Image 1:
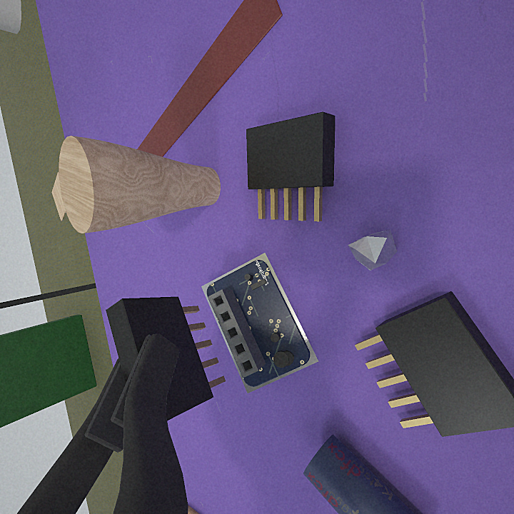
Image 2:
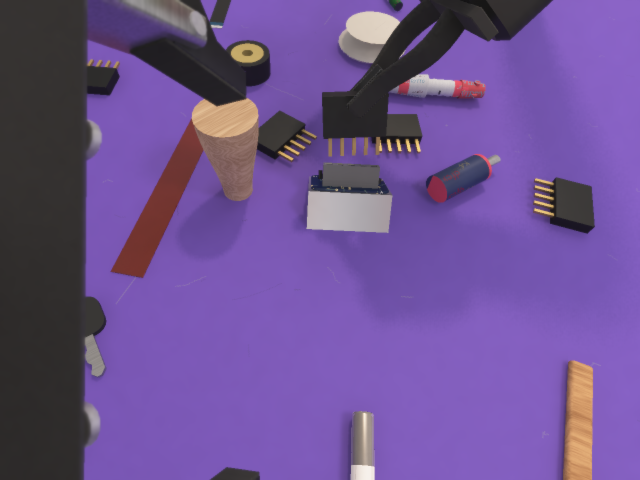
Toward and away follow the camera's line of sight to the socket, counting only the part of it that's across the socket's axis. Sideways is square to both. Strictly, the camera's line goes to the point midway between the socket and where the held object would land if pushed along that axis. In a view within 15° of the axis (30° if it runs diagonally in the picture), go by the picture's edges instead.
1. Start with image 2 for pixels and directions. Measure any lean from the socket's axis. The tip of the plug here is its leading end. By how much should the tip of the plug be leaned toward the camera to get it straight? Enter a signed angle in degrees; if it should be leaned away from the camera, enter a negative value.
13.9°
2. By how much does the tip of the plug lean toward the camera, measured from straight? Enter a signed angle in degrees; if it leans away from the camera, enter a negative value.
-13.9°
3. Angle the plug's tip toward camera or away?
toward
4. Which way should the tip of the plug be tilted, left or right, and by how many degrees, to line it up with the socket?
Left, 3.8 degrees
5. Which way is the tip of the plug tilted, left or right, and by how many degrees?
Right, 3.8 degrees
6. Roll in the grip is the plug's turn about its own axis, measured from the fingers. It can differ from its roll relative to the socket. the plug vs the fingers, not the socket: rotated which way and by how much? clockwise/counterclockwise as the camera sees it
clockwise, 3.2°
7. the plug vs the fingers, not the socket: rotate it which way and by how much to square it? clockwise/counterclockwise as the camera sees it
counterclockwise, 3.2°
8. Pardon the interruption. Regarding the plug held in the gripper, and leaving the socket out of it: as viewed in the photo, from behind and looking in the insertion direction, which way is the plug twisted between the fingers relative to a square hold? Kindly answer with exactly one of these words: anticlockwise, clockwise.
clockwise
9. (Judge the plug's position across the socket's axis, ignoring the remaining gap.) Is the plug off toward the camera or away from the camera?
toward the camera
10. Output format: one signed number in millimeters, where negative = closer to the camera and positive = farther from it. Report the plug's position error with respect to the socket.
-8.3
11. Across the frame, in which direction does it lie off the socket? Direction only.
right
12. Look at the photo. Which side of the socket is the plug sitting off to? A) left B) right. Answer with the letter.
B
